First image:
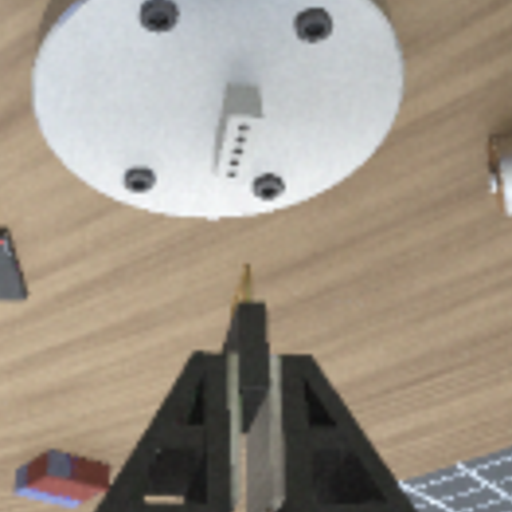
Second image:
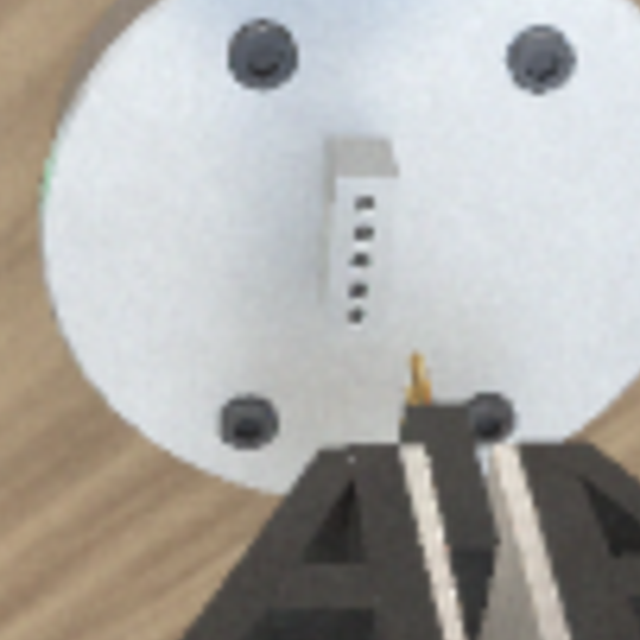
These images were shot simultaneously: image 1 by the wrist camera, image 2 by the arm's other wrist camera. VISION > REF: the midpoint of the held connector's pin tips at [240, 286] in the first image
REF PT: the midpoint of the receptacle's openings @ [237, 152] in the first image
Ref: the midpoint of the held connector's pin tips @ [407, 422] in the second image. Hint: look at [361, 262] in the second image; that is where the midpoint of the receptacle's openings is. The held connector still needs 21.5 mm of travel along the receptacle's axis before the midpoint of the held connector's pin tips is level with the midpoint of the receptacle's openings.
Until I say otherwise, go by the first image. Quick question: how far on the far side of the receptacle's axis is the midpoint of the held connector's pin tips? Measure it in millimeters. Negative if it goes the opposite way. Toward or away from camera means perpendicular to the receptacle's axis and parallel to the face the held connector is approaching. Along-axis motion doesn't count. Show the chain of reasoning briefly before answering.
The first image: tip at [240, 286], receptacle at [237, 152]
The second image: tip at [407, 422], receptacle at [361, 262]
Let g be the gap along the axis, d the offset away from the first image's camera, and s the offset to the right in the first image
s ≈ -0.8 mm
In the first image it looks 17.6 mm out along the axis: 0.76 g + 0.65 d = 17.6
In the second image it looks 10.4 mm out along the axis: 0.56 g - 0.83 d - 0.03 s = 10.4
Solving: g = 21.5 mm, d = 2.0 mm
Answer: 2.0
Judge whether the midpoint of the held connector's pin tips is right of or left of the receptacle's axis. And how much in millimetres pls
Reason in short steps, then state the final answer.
Tip at [240, 286], receptacle at [237, 152]
Gap along the axis ≈ 21.5 mm
Pushed straight in, it lands at [233, 160]
Its miss has a component of 5.4 px left
Scale that way ≈ 6.83 px/mm
Offset = 5.4 / 6.83 = 0.8 mm
Answer: 0.8 mm left
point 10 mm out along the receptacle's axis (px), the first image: [241, 207]
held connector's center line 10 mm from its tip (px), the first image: [243, 353]
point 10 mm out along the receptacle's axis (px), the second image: [377, 340]
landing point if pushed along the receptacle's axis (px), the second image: [368, 240]
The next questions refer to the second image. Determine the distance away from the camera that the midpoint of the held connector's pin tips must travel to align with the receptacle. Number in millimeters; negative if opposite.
1.8
